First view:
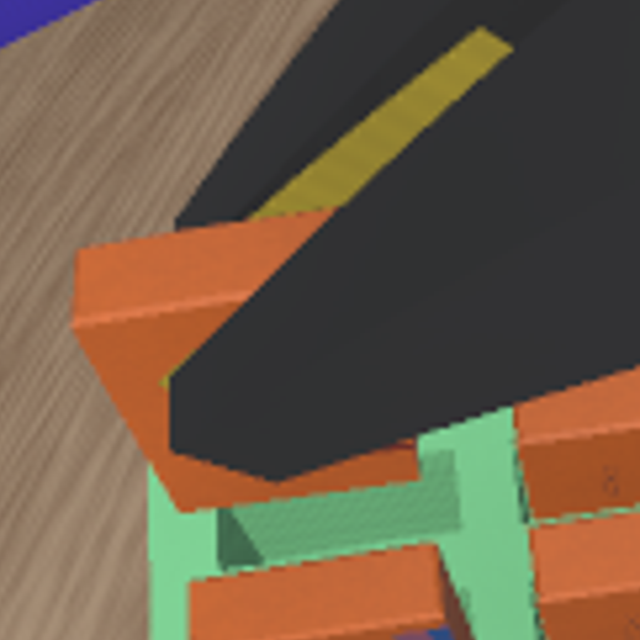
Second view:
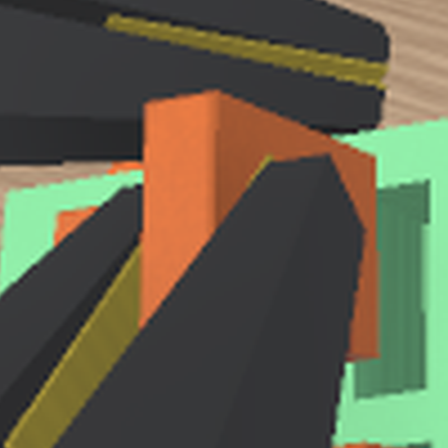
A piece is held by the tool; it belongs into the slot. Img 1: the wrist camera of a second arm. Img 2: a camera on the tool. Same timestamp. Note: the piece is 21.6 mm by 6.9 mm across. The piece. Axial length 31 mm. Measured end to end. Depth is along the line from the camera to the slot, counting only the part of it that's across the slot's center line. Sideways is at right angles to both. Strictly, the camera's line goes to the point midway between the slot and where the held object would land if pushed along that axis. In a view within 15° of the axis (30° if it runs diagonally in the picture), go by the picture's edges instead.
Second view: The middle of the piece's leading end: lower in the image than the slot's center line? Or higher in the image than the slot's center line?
higher
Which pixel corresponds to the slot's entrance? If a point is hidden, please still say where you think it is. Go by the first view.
[335, 509]
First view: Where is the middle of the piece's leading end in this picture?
[297, 464]
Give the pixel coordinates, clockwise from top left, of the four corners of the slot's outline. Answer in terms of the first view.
[215, 487], [453, 448], [462, 532], [218, 571]
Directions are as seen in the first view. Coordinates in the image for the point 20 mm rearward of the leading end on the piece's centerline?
[251, 345]
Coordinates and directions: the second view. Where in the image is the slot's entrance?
[392, 287]
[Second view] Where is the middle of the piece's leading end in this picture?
[348, 260]
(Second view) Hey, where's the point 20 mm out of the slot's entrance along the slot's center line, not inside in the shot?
[301, 253]
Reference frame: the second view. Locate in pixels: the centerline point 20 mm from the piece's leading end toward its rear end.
[246, 232]
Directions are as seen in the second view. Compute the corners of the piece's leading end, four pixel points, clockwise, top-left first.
[321, 169], [373, 160], [377, 354], [323, 362]
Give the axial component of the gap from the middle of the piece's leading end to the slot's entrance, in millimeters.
10.0
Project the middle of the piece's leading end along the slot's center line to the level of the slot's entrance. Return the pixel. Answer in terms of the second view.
[391, 277]
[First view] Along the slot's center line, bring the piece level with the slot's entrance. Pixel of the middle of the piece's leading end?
[323, 512]
